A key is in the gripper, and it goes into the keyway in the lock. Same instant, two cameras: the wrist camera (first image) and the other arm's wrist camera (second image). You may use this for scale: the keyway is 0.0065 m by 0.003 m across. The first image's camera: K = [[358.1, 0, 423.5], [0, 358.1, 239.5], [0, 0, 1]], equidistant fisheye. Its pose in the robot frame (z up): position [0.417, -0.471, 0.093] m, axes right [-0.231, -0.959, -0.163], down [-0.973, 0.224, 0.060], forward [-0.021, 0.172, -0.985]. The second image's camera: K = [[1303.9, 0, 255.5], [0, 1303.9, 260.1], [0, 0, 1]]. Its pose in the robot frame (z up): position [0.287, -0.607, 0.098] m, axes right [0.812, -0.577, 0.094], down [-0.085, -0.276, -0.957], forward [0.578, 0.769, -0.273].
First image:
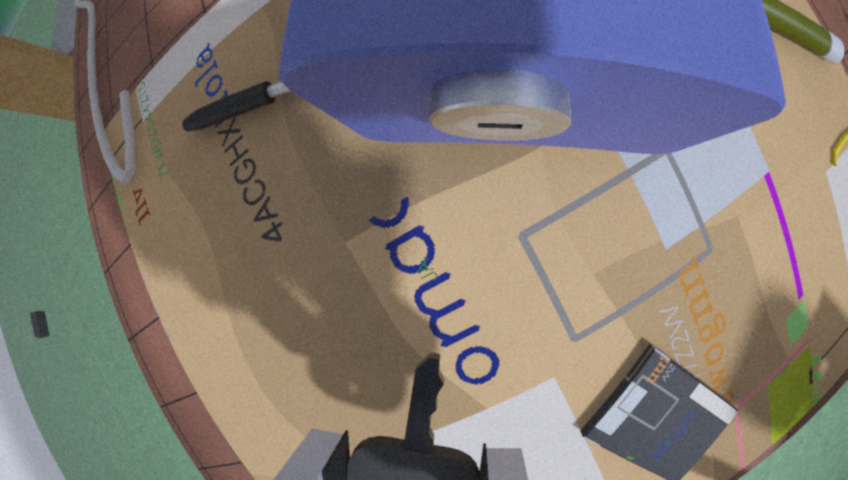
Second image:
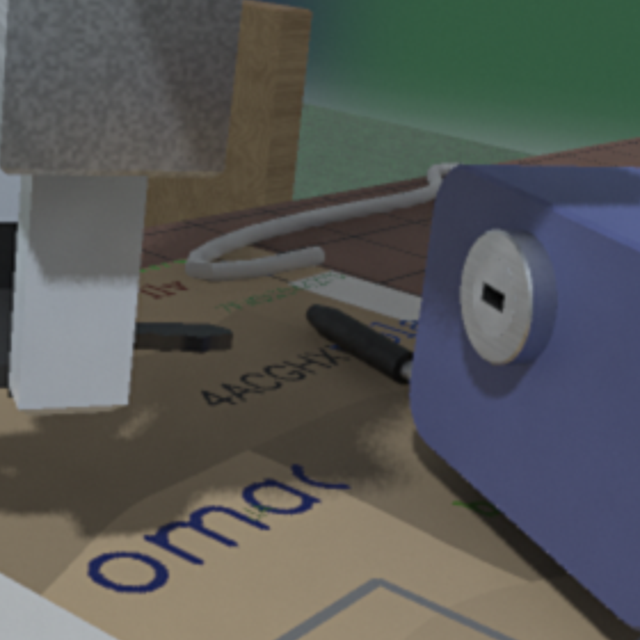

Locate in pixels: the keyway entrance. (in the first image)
(500, 125)
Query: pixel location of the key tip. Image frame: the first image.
(435, 355)
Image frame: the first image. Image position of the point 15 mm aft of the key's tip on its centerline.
(423, 424)
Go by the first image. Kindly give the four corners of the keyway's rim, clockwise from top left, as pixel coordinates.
(477, 122), (523, 124), (521, 129), (477, 127)
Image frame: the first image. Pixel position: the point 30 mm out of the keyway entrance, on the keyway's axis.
(491, 331)
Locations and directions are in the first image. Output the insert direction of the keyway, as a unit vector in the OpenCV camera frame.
[0.03, -1.00, -0.07]
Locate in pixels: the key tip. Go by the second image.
(230, 339)
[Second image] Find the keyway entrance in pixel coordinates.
(493, 297)
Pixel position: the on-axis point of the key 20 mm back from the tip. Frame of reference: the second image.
(97, 337)
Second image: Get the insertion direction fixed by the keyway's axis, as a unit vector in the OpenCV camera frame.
[0.94, -0.01, 0.35]
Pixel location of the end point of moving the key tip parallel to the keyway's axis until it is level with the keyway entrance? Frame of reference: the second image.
(455, 332)
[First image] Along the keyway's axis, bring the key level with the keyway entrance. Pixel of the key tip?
(442, 138)
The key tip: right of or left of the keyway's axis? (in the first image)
left
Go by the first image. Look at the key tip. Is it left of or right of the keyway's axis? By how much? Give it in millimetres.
8.9 mm left
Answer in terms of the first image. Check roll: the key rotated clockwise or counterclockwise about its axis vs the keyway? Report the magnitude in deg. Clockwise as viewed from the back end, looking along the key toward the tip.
3° clockwise
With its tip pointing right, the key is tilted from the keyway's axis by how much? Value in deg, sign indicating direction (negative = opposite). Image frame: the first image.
+6
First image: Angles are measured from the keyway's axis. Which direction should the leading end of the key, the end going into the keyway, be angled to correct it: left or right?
left
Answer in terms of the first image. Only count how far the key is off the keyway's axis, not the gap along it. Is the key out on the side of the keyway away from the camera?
Yes
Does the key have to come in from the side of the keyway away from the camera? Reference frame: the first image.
Yes
